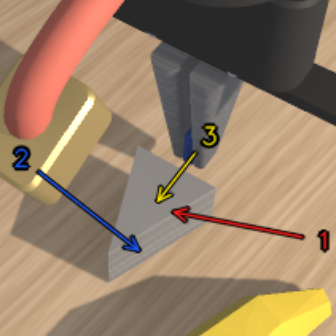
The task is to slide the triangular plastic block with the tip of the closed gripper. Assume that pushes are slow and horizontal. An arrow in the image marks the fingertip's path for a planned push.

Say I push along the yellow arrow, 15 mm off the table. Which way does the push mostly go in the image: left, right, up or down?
down

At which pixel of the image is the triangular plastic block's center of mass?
(153, 209)

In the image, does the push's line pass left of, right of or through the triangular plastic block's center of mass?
Through it

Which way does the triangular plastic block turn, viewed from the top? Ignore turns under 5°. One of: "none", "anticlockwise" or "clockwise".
none
